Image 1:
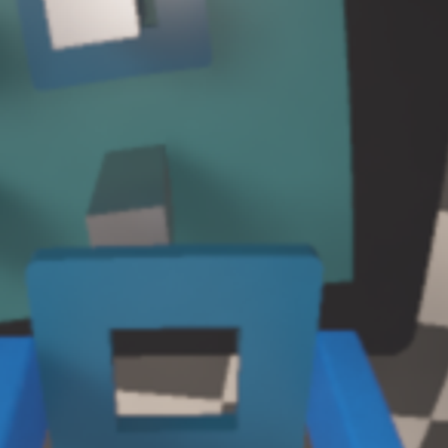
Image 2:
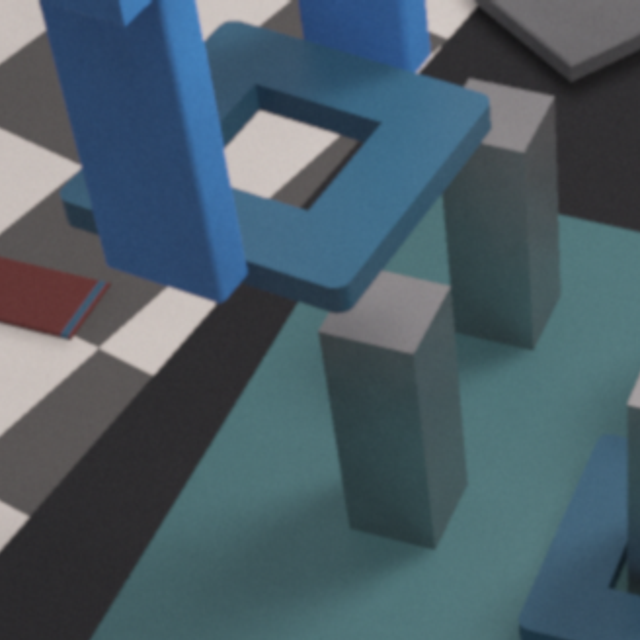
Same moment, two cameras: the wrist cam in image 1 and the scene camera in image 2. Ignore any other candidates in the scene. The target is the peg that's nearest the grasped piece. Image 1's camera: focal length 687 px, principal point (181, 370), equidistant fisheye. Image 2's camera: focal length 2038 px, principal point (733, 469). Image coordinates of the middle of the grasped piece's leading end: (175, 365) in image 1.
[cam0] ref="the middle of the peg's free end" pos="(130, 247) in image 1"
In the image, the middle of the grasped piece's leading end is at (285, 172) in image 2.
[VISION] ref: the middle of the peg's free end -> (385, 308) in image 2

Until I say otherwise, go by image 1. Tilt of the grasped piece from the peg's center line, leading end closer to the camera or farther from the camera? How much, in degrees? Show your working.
If it were straight, the grasped piece would be seen about 34° from end-on
It's seen about 34° from end-on
Its tail end leans 34 - 34 = 0°
Answer: 0 degrees
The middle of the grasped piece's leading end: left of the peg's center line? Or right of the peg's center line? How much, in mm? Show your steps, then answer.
Leading end at (175, 365), peg at (130, 247)
Gap along the axis ≈ 37.4 mm
Pushed straight on, it lands at (174, 281)
Its miss has a component of 45.5 px right
Scale that way ≈ 4.09 px/mm
Offset = 45.5 / 4.09 = 11.1 mm
Answer: 11.1 mm right
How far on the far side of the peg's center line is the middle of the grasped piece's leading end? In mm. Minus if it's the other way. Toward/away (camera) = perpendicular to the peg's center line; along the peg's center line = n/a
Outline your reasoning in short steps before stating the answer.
Image 1: leading end at (175, 365), peg at (130, 247)
Image 2: leading end at (285, 172), peg at (385, 308)
Let g be the gap along the axis, d the offset away from image 1's camera, and s the offset to the right in image 1
s ≈ 11.1 mm
In image 1 it looks 22.4 mm out along the axis: 0.41 g + 0.91 d - 0.07 s = 22.4
In image 2 it looks 24.6 mm out along the axis: 0.72 g + 0.42 d - 0.55 s = 24.6
Solving: g = 37.7 mm, d = 8.5 mm
Answer: 8.5
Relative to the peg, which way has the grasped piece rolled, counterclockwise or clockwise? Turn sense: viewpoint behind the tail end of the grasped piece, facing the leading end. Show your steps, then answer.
Across its leading end, its midline runs from (45, 367) to (306, 363)
Matched to the peg, that would run from (47, 379) to (306, 350)
So it's rolled about 6° clockwise
Answer: Clockwise
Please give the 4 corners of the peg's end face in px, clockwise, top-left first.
(85, 217), (163, 206), (173, 276), (99, 285)
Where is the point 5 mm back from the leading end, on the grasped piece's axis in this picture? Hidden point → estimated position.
(176, 379)
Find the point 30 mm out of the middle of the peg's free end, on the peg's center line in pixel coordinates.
(123, 306)
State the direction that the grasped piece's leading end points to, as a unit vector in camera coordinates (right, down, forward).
[-0.02, -0.56, 0.83]
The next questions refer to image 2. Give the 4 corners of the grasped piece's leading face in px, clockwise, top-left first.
(232, 44), (497, 123), (346, 318), (60, 224)
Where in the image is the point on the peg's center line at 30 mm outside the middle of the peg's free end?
(369, 184)
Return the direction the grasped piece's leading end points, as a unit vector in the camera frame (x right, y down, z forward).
[-0.04, 0.66, 0.75]
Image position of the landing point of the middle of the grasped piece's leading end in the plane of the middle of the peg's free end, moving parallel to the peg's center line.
(311, 329)
